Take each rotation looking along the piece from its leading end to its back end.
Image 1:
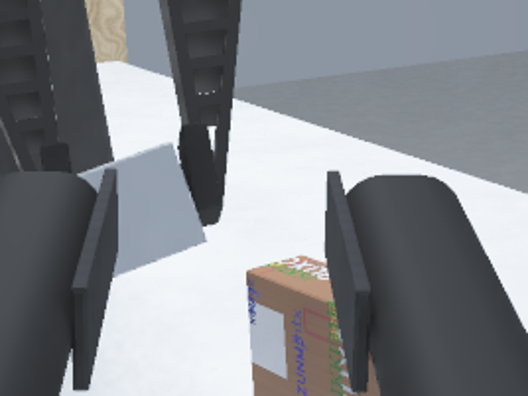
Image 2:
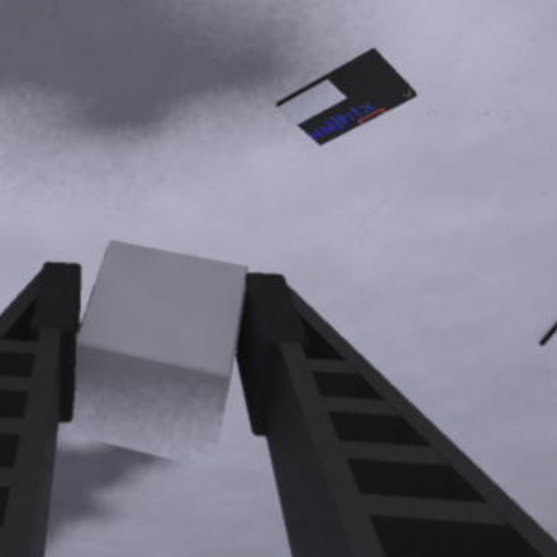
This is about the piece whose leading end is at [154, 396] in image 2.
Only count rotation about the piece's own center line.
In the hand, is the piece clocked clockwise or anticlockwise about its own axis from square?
anticlockwise
